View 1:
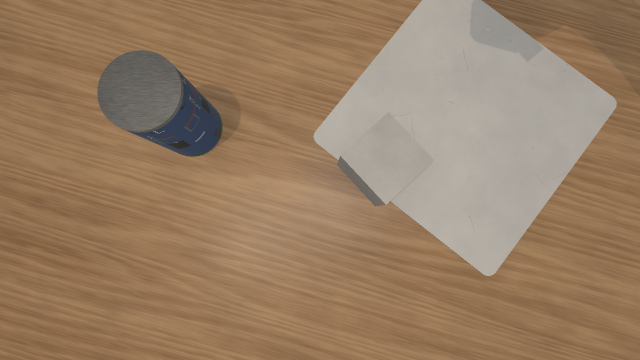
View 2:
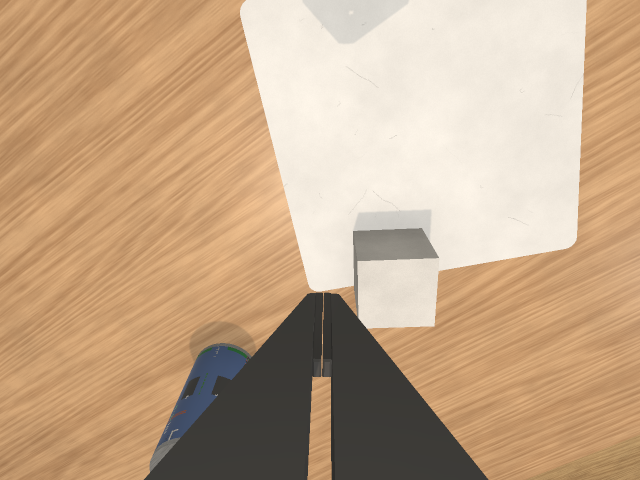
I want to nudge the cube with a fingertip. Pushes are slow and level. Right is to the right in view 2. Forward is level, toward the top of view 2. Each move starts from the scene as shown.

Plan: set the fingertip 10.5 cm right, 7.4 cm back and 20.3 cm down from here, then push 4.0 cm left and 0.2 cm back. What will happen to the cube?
It slides, and turns counterclockwise by about 35° (seen from above).

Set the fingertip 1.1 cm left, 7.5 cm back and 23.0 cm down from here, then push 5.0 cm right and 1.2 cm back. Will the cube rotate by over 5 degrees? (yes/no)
yes

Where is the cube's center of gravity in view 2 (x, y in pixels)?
[391, 276]

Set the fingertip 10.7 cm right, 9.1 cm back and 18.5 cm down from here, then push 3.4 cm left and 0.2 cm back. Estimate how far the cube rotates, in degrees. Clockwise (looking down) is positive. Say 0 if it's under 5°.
-6

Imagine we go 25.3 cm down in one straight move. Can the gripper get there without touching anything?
No

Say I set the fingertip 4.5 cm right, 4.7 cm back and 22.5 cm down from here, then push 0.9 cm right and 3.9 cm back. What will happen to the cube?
It slides along with almost no turn.
